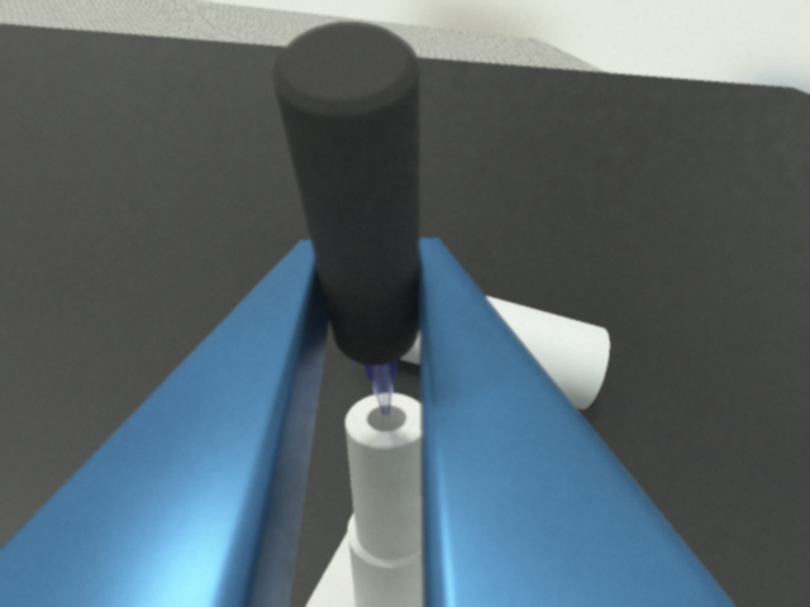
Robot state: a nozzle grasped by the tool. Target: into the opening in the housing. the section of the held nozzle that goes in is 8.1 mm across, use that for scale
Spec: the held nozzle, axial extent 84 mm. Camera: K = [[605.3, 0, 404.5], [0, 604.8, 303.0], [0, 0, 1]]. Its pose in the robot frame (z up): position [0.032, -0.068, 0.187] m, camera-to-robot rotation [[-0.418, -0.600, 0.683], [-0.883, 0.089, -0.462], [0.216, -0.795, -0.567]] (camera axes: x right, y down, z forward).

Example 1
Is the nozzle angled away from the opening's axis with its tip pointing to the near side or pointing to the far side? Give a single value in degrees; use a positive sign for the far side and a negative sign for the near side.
26
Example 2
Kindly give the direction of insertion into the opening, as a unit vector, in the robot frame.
[-0.19, -0.17, -0.97]
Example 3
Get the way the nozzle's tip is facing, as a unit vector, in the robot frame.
[0.23, -0.35, -0.91]
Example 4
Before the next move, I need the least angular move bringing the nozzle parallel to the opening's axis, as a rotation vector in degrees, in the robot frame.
[11, 23, -6]
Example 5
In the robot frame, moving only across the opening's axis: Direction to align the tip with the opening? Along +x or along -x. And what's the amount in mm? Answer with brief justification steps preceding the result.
Move right ≈ 0.1 mm, along [-0.36, -0.90, 0.23]
Move to the far side ≈ 0.6 mm, along [0.91, -0.39, -0.11]
x: 0.1 × -0.36 + 0.6 × 0.91 = 0.5 mm
So: +x, 0.5 mm
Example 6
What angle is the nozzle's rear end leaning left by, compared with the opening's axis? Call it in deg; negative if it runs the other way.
1
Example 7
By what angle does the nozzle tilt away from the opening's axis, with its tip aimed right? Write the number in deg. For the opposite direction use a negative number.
1
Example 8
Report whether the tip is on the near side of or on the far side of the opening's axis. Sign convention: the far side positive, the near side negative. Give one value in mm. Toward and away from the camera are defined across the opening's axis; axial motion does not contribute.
-0.6
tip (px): (386, 412)
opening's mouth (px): (386, 418)
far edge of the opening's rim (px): (386, 405)
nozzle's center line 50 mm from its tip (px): (369, 272)
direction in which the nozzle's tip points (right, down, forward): [0.02, 0.55, 0.83]
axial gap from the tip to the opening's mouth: 2.0 mm
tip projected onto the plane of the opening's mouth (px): (386, 419)
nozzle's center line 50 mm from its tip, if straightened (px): (374, 185)
